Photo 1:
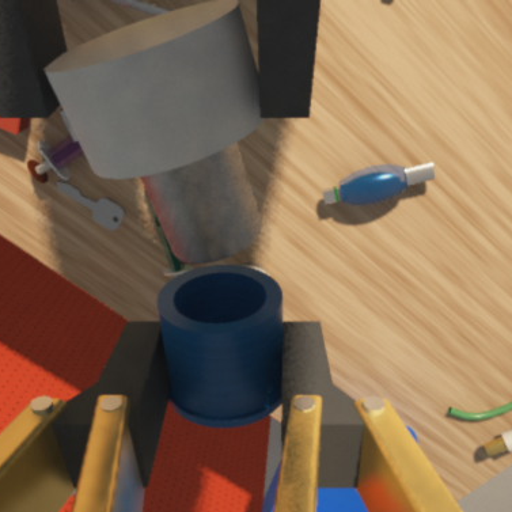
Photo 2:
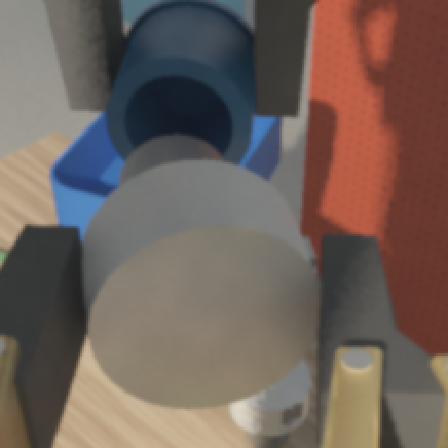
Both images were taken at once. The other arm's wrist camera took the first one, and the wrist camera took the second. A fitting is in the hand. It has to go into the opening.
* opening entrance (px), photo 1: [220, 296]
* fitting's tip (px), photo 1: [218, 239]
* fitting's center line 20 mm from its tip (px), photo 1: [189, 161]
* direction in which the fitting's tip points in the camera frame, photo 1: [0.26, 0.74, 0.62]
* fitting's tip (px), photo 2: [173, 181]
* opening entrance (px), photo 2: [178, 126]
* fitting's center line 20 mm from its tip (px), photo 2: [187, 236]
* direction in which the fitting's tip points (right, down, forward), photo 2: [-0.24, -0.63, 0.74]
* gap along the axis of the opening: 12.6 mm
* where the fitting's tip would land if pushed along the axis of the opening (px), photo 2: [180, 151]
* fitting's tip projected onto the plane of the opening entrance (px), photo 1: [222, 283]
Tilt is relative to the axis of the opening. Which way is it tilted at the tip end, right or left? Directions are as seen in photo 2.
left
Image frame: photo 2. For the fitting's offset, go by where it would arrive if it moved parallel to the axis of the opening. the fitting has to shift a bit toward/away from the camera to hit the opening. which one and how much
toward, 6.0 mm
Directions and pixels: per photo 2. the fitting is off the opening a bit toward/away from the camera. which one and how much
away, 6.0 mm
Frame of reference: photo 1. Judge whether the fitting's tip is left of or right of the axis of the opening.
right
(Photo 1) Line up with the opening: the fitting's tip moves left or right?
left
